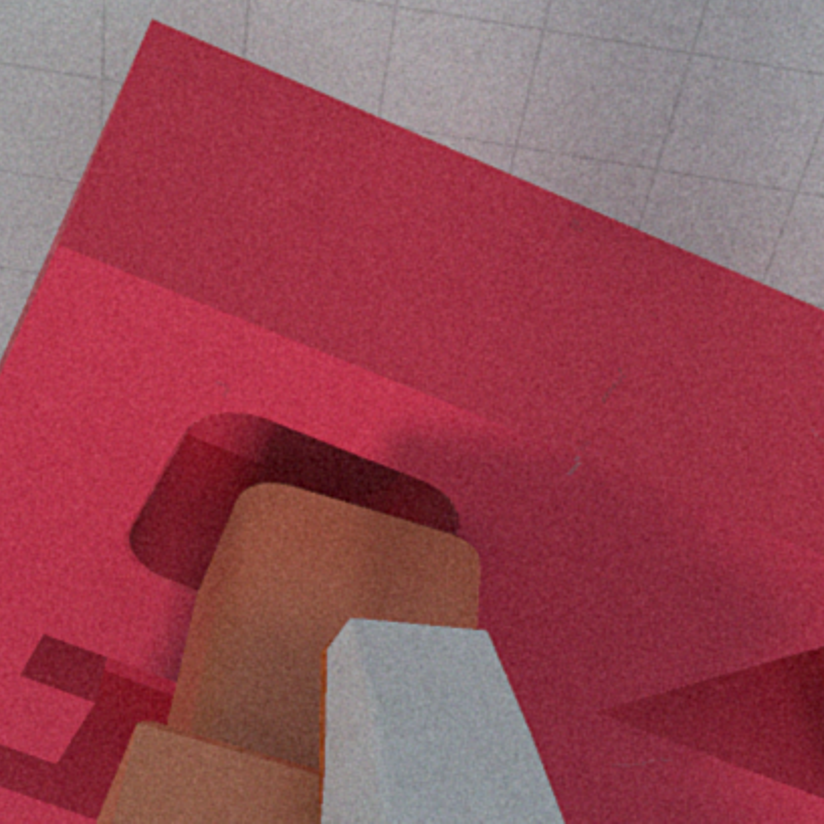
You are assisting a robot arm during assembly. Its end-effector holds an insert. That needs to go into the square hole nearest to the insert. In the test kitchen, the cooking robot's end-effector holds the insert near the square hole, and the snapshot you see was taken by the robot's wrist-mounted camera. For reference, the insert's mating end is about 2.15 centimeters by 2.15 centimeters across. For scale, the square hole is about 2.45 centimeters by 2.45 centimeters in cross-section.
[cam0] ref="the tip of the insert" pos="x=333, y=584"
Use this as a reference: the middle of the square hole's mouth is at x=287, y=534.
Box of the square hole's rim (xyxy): [112, 398, 476, 653]
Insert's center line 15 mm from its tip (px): x=311, y=742
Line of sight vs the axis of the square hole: 52°
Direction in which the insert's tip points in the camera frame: [0.12, -0.57, 0.81]
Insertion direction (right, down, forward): [0.12, -0.57, 0.81]
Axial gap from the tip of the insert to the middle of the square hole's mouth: 2 mm
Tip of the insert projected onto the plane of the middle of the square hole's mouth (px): x=336, y=566
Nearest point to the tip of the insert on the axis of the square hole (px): x=284, y=552
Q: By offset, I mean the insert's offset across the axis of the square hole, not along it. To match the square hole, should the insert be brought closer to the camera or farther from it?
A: Closer
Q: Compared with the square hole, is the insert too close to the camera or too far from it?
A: Too far
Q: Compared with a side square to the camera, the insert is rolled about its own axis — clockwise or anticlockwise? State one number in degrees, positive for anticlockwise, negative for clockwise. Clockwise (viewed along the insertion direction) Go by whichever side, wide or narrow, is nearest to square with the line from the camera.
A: -12
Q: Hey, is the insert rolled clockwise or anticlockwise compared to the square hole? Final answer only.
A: Anticlockwise
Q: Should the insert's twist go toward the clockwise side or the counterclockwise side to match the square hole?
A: clockwise
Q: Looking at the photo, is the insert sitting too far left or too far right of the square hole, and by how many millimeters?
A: Too far right, 5 mm
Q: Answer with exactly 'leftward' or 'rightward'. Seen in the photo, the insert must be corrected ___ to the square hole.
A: leftward
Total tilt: 0°
